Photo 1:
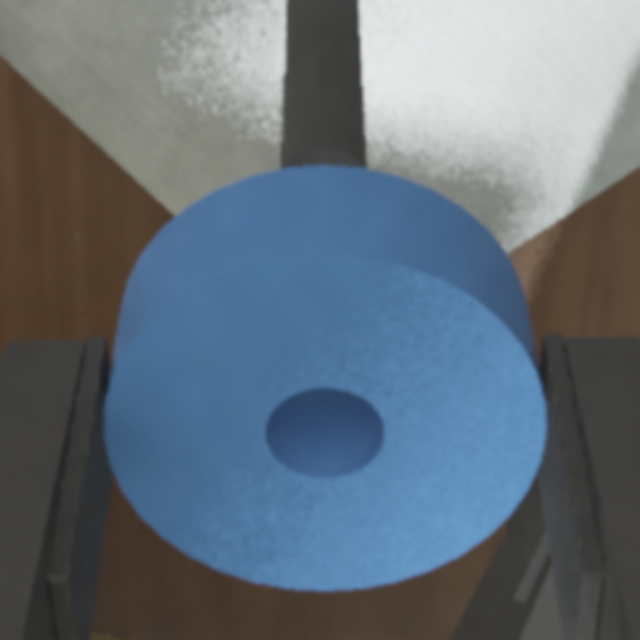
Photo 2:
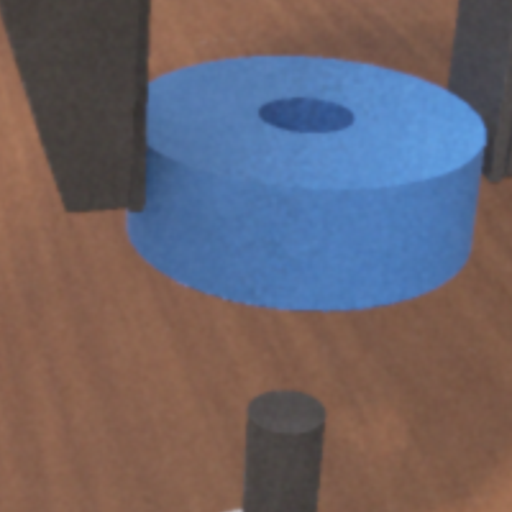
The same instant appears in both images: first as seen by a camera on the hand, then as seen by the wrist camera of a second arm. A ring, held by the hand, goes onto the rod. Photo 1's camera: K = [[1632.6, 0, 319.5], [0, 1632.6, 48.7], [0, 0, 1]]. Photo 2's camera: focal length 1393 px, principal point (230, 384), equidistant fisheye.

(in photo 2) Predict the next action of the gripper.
It's lined up and straight, so slide it straight on.
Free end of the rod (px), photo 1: (324, 185)
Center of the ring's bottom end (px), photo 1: (324, 334)
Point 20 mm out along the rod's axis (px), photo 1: (325, 312)
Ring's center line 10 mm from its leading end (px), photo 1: (324, 412)
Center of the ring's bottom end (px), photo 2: (299, 227)
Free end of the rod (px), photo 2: (286, 411)
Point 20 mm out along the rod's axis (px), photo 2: (297, 250)
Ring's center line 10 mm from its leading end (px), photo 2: (305, 137)
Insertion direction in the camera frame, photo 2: [-0.04, 0.84, 0.54]
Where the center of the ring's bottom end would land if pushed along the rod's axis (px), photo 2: (286, 412)
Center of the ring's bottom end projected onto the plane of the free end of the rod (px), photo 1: (323, 186)

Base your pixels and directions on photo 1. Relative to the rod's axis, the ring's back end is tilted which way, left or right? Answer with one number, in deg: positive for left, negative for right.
0
